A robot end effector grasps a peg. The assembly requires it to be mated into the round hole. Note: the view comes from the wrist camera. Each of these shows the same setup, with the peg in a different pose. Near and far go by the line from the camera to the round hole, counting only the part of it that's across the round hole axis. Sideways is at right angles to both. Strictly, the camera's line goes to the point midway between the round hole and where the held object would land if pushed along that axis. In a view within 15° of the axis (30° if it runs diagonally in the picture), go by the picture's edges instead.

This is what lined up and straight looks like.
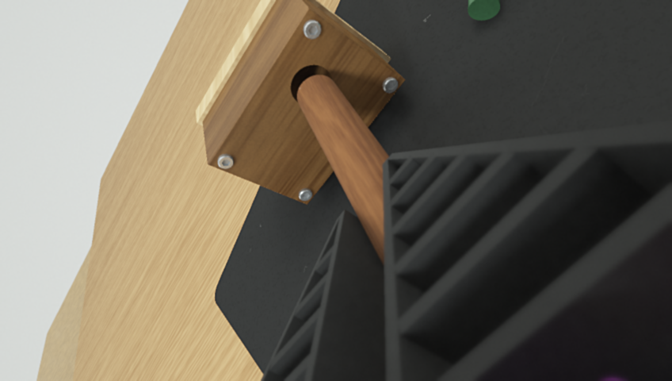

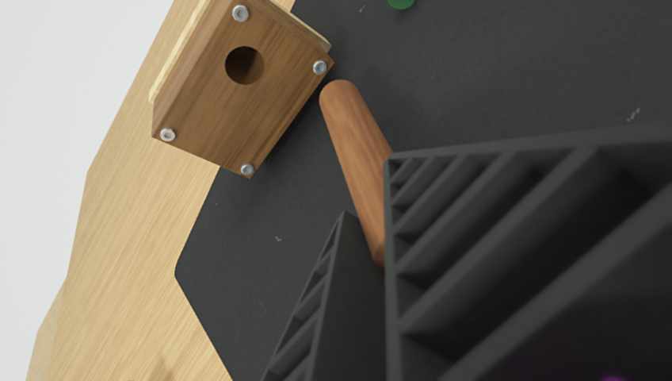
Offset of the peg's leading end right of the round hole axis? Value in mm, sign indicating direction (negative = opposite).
28.8
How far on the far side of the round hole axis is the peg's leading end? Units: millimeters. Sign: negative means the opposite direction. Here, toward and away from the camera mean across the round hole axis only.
15.1
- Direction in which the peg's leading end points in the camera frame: [-0.18, -0.58, 0.80]

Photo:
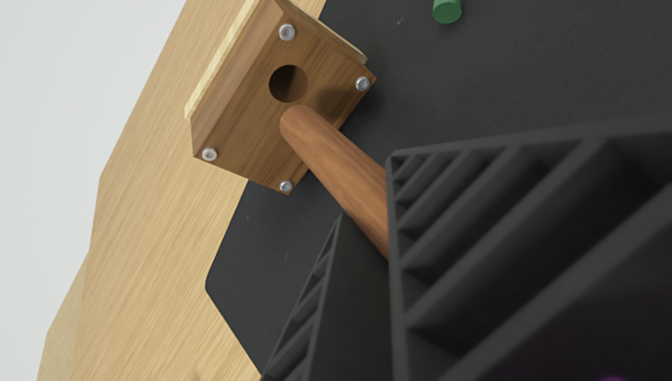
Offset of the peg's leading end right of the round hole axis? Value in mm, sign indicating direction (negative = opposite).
-4.1
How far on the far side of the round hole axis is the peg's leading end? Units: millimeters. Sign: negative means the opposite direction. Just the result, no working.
5.0
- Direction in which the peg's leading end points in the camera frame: [-0.40, -0.45, 0.80]

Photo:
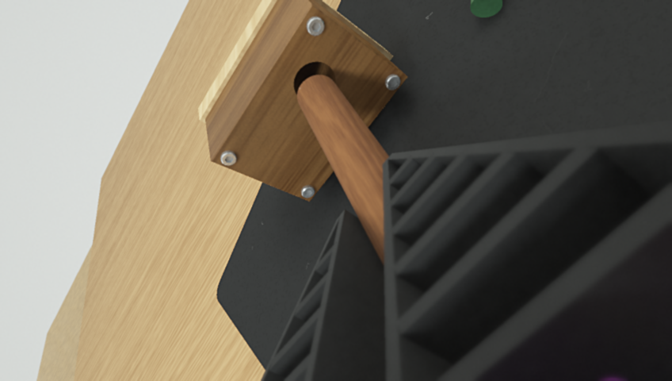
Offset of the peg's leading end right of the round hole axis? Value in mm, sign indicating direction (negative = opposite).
-1.5
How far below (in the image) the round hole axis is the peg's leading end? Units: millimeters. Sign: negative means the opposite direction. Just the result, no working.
0.8
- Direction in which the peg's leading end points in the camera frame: [-0.30, -0.60, 0.74]
